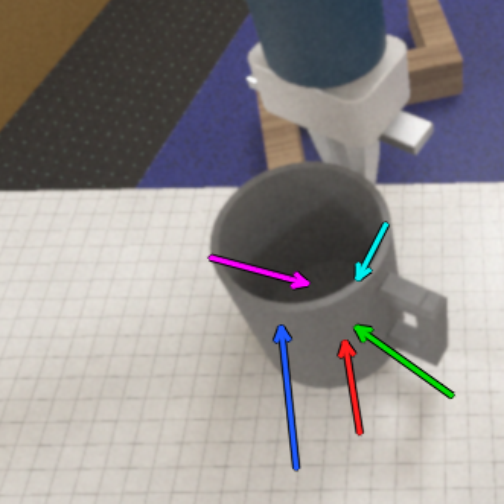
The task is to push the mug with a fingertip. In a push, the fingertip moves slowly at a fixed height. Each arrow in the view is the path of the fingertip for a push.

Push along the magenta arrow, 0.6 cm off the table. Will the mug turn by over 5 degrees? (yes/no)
yes

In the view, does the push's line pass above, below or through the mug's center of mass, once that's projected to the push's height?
Above it

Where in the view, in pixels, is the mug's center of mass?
(332, 292)

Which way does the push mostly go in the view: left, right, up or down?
right

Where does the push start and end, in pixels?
From (211, 257) to (306, 283)
